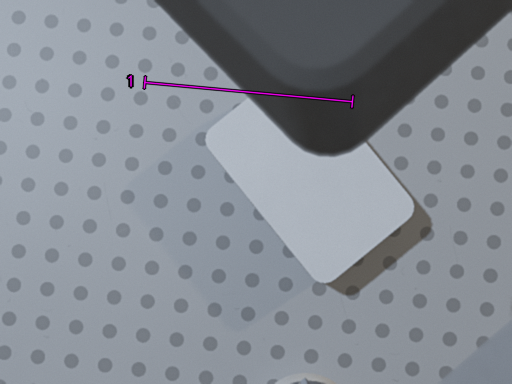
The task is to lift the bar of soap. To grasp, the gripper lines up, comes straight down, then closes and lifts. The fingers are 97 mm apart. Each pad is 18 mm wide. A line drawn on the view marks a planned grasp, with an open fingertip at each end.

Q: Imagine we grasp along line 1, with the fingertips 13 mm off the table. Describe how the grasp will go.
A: It slips out as the fingers close.
